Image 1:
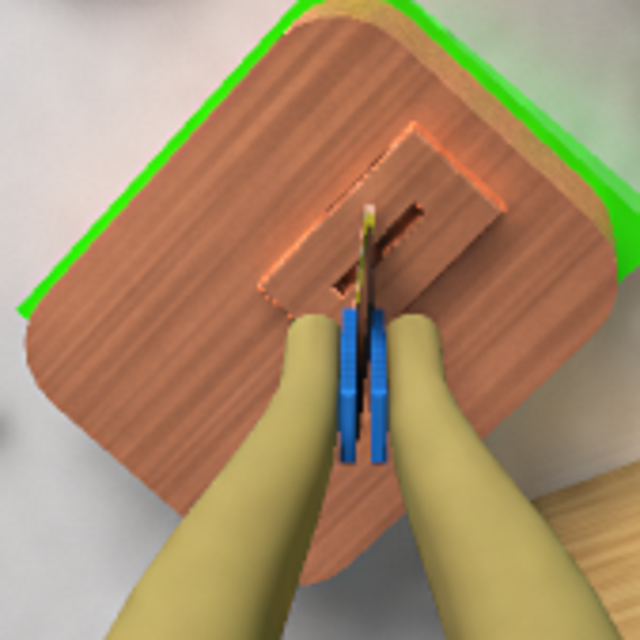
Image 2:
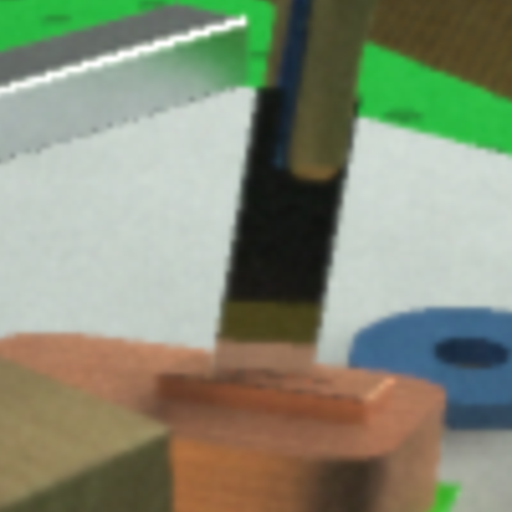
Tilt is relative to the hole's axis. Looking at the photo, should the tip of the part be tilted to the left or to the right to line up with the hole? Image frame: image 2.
To the right.

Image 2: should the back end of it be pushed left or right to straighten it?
left

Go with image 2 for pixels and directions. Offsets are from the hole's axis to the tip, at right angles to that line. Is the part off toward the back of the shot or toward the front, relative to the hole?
Toward the back

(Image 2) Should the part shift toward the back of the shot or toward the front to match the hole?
Toward the front

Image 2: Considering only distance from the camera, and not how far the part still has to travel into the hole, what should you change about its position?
Move it closer to the camera

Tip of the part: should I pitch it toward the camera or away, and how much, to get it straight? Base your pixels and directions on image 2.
Toward, 5°

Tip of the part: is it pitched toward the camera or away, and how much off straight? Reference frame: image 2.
Away, 5°

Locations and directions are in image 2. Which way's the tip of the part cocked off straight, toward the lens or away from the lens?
Away

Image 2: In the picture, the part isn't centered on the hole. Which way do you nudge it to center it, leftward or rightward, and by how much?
Rightward, 2.0 mm

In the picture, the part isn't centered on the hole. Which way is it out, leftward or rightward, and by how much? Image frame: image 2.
Leftward, 2.0 mm
